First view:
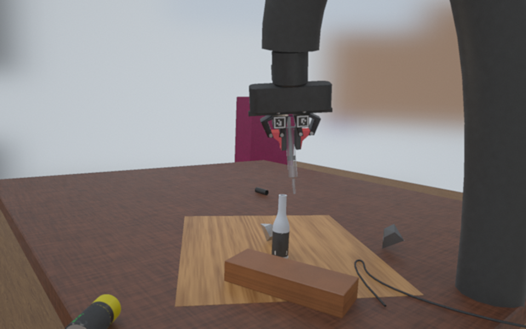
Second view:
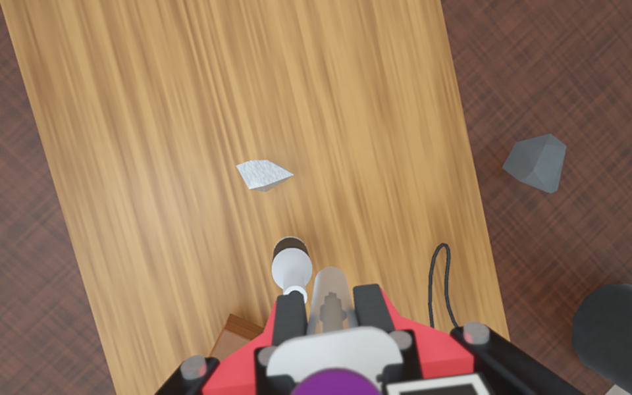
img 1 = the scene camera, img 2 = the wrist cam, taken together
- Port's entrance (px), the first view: [282, 195]
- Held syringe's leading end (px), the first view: [294, 193]
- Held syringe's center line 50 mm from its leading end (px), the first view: [291, 157]
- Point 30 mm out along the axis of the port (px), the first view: [283, 173]
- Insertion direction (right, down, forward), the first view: [-0.04, 0.99, 0.15]
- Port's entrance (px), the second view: [295, 297]
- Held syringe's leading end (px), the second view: [330, 270]
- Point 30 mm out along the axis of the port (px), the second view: [298, 327]
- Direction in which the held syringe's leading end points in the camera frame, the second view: [0.03, 0.02, 1.00]
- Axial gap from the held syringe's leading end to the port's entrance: 0.4 mm
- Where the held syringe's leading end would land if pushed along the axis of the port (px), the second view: [330, 270]
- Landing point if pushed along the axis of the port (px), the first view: [294, 193]
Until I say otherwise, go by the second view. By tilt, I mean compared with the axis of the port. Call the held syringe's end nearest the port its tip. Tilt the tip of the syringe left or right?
Left
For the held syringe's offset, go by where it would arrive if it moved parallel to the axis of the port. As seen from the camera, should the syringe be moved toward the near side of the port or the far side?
far
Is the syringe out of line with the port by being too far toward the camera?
Yes
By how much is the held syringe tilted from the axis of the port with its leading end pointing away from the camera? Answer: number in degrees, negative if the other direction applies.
6
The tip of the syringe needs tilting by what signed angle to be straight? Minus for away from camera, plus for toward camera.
+6°
